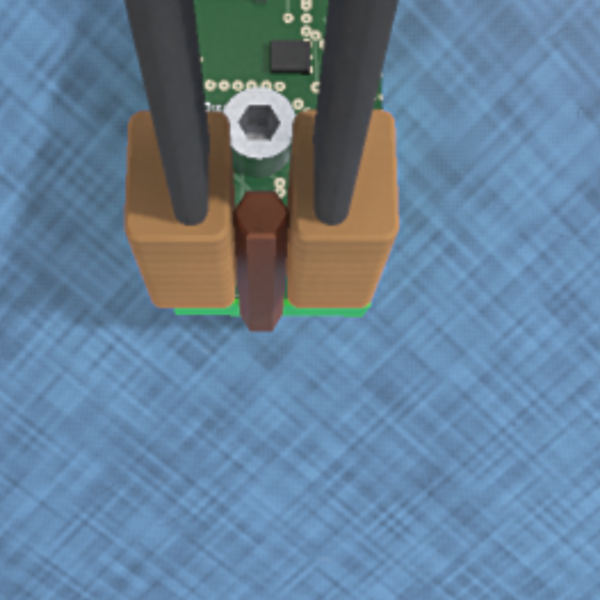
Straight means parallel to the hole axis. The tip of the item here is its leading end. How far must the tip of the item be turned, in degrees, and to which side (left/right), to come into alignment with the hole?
3 degrees, left
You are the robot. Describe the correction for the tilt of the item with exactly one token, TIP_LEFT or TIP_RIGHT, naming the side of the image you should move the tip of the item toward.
TIP_LEFT
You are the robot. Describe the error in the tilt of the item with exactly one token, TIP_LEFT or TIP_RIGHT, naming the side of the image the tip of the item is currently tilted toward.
TIP_RIGHT
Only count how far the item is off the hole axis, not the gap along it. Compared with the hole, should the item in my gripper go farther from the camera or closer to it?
It should go farther from the camera.
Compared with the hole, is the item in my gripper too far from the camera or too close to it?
It's too close to the camera.
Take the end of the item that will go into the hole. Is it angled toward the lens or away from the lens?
Toward the lens
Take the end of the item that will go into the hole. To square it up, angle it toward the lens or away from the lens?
Away from the lens
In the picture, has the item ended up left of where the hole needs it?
No
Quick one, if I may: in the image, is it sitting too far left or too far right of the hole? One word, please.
right
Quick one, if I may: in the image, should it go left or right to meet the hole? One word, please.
left
